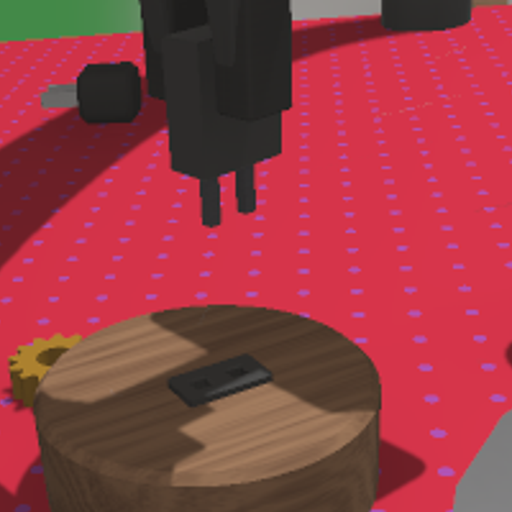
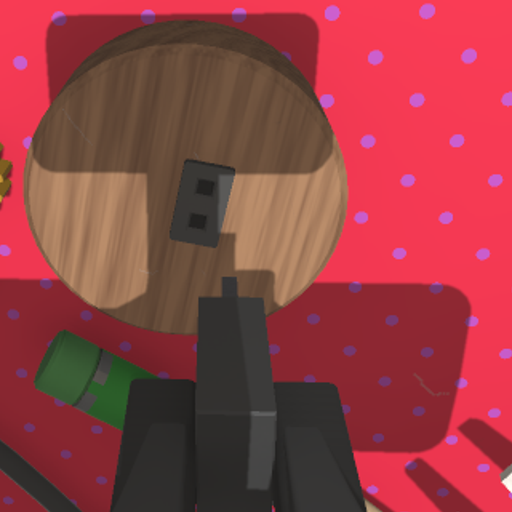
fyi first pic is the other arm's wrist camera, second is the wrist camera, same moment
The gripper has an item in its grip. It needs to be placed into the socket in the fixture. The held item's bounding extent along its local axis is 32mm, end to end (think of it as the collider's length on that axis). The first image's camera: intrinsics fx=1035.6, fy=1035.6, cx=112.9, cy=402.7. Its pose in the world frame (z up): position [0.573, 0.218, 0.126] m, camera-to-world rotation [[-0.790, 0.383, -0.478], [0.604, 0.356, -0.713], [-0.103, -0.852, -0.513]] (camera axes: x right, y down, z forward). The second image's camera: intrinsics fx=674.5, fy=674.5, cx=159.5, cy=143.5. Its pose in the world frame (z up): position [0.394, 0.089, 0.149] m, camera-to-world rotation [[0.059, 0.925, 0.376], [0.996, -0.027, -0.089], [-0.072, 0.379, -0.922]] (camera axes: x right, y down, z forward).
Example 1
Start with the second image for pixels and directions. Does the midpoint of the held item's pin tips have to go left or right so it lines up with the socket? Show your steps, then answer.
Tip at (229, 304), socket at (201, 206)
Gap along the axis ≈ 33.9 mm
Pushed straight in, it lands at (225, 205)
Its miss has a component of 23.9 px right
Scale that way ≈ 4.89 px/mm
Offset = 23.9 / 4.89 = 4.9 mm
Final answer: Left
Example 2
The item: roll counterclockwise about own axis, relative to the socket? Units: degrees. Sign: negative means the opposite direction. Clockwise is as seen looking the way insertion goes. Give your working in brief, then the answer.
Across its tip, its midline runs from (221, 304) to (236, 304)
Matched to the socket, that would run from (221, 302) to (236, 305)
So it's rolled about 12° counterclockwise
Final answer: 12
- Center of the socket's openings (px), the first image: (219, 376)
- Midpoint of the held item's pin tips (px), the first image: (229, 217)
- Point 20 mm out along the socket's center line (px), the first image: (214, 282)
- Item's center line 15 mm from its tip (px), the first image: (225, 132)
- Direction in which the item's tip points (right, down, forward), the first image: [0.10, 0.85, 0.51]
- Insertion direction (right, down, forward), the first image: [0.10, 0.85, 0.51]
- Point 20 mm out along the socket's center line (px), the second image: (199, 258)
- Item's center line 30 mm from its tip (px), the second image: (234, 457)
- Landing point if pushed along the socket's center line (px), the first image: (237, 385)
